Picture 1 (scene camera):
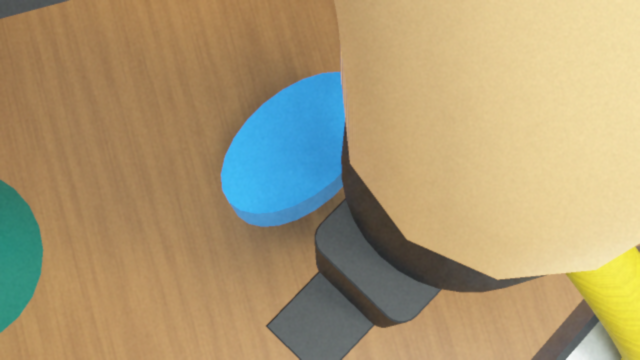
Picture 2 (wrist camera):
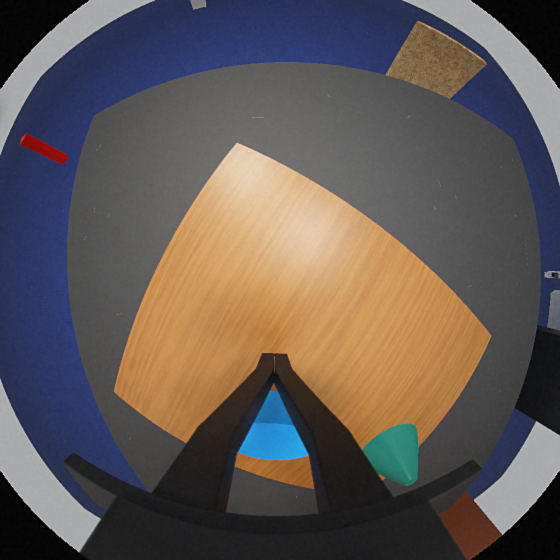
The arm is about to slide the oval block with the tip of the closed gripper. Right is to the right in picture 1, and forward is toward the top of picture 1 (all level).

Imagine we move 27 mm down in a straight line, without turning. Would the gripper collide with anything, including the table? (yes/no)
yes
